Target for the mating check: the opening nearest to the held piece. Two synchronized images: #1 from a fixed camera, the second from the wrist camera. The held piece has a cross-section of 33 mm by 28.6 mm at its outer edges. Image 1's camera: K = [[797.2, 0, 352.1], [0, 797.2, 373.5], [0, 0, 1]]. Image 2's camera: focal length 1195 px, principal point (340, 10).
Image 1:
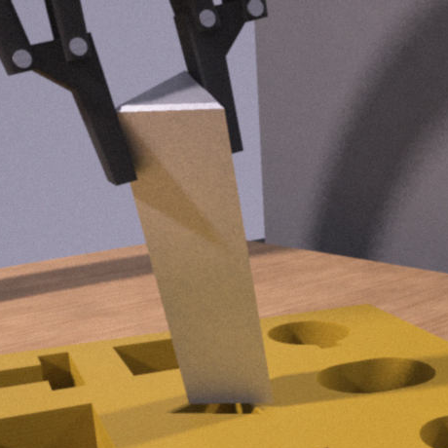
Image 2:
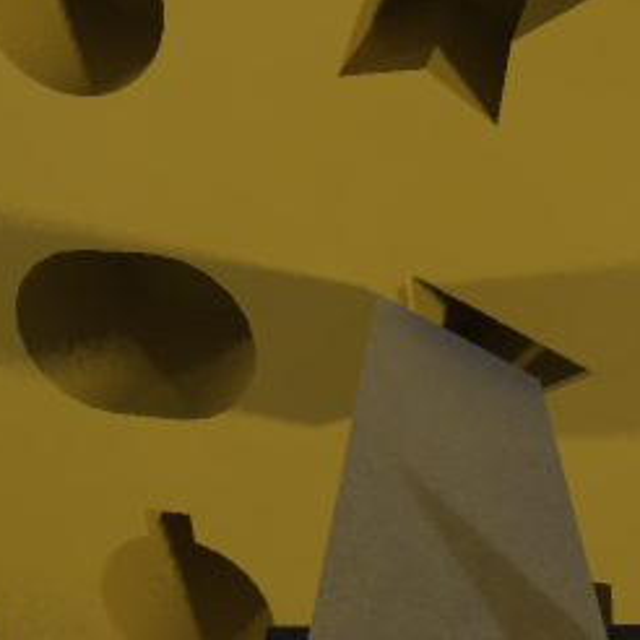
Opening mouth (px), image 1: (220, 402)
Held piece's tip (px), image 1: (235, 388)
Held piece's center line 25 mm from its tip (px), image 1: (225, 339)
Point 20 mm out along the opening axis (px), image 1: (217, 354)
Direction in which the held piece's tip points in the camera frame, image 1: [0.05, 0.74, 0.67]
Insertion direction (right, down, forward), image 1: [0.01, 0.94, 0.34]
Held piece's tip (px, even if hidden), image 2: (434, 379)
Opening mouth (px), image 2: (473, 363)
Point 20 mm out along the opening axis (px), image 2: (452, 435)
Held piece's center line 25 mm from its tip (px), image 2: (433, 429)
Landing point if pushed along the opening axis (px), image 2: (439, 364)
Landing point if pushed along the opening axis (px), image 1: (236, 399)

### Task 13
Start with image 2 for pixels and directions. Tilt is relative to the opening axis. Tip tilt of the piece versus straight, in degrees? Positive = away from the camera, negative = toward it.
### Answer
+22°

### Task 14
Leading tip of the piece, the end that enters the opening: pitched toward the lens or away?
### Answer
Away

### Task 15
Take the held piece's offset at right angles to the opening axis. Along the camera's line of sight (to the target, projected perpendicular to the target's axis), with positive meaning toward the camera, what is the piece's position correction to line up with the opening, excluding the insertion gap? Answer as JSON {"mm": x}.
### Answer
{"mm": 2.7}

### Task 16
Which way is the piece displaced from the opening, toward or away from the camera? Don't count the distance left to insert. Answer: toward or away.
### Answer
away

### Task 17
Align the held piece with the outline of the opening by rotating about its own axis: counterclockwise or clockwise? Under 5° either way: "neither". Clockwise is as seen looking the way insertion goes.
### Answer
neither

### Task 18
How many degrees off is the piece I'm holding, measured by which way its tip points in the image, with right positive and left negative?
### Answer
-6°

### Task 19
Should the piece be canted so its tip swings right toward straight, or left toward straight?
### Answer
Right
